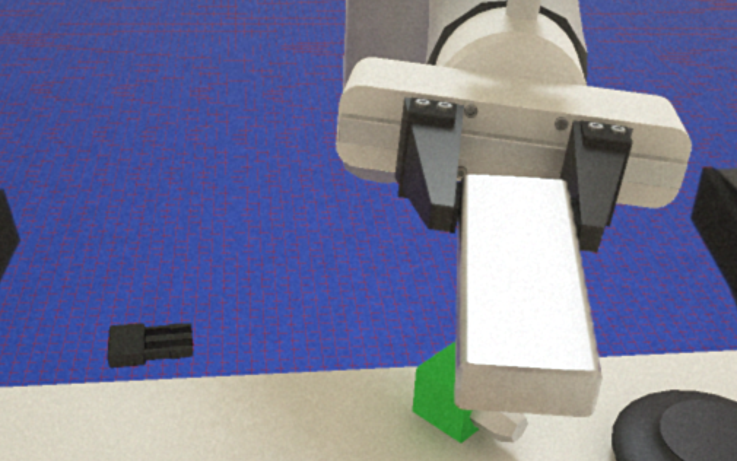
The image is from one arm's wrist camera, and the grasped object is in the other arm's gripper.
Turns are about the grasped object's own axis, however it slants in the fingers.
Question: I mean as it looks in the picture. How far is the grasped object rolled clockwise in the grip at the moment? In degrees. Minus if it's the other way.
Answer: -4
